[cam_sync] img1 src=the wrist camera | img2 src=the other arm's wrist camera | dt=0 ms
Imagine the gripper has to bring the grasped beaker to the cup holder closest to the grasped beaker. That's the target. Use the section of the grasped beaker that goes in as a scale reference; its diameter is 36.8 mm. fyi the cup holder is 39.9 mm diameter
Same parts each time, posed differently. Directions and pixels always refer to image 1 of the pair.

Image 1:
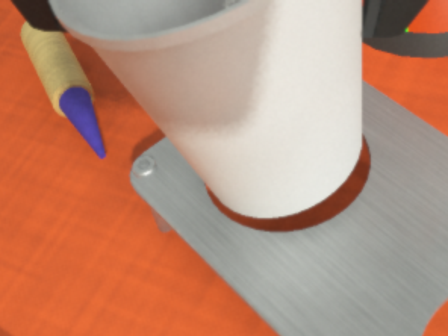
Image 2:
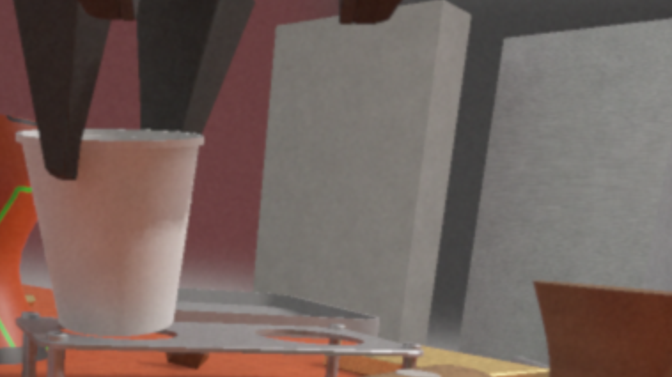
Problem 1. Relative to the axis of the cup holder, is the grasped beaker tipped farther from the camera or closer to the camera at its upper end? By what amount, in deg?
0°
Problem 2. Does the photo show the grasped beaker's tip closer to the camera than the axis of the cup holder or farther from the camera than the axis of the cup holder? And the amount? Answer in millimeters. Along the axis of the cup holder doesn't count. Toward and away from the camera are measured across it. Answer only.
Farther, 0.3 mm

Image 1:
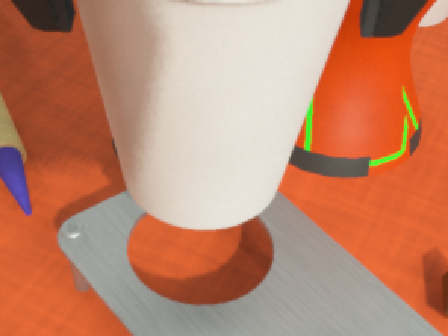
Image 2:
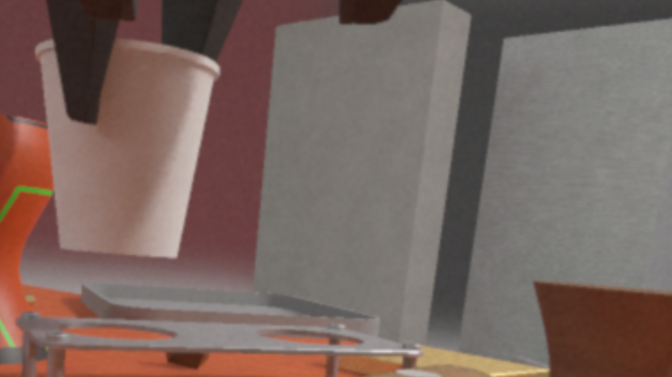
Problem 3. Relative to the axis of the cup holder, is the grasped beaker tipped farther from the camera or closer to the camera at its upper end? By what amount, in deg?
0°
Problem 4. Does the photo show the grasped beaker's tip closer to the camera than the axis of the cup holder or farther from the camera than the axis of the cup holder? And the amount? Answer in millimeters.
Farther, 0.5 mm

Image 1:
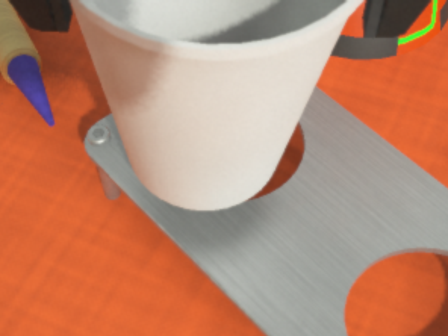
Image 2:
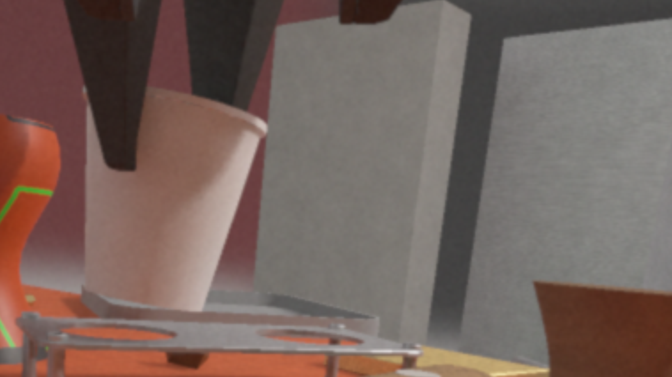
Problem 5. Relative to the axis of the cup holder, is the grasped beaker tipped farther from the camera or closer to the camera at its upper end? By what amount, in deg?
Closer, 6°
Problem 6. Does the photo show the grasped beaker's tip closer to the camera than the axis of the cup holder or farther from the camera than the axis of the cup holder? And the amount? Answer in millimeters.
Closer, 11.5 mm

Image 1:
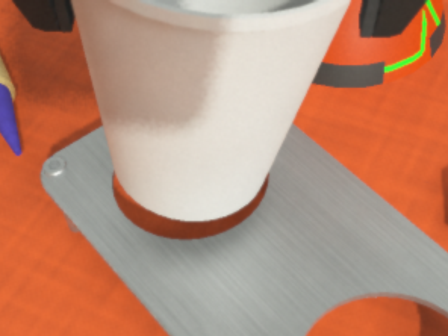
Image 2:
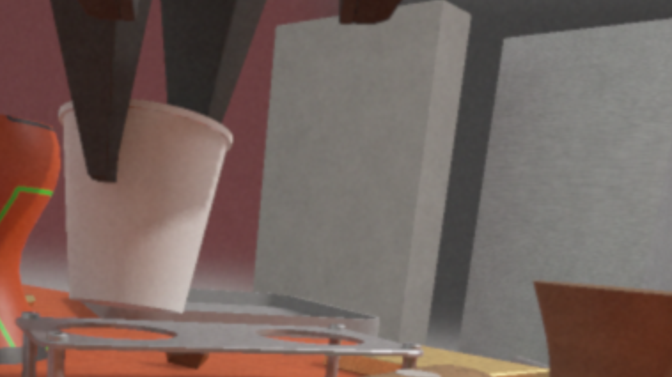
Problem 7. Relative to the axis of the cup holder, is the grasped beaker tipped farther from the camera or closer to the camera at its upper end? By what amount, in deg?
Closer, 1°
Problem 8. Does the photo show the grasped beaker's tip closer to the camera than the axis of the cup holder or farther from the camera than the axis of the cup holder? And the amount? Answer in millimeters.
Closer, 2.4 mm

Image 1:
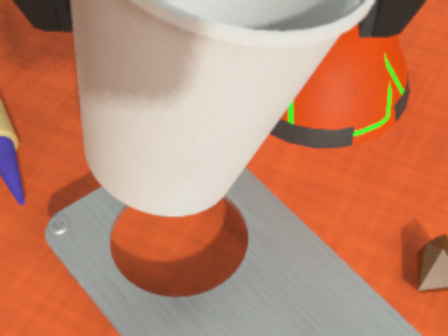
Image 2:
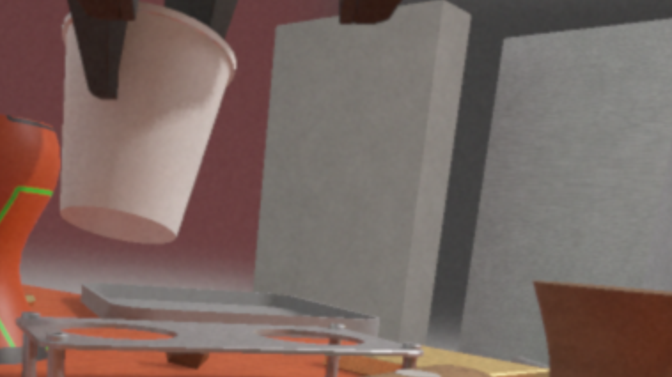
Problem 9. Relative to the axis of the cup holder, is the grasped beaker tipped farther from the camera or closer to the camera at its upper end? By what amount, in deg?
Closer, 3°
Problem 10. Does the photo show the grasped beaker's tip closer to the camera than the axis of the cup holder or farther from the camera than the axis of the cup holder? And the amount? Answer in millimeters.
Farther, 0.7 mm

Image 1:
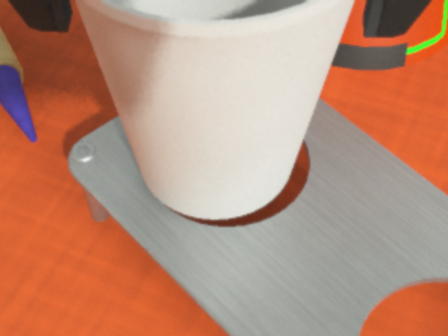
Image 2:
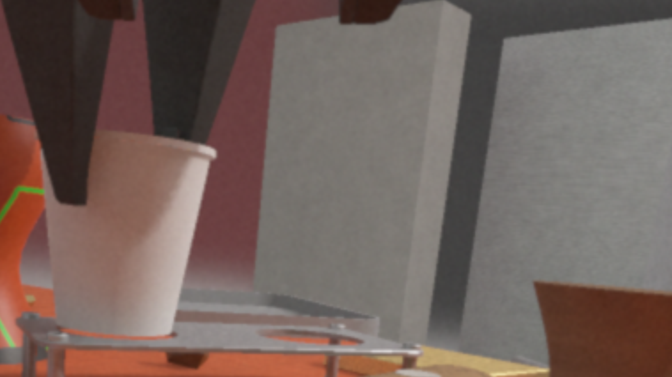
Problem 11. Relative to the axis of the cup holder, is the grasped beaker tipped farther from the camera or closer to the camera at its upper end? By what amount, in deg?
Closer, 1°
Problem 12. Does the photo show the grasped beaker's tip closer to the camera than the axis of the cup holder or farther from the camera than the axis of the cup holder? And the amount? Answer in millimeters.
Closer, 0.1 mm
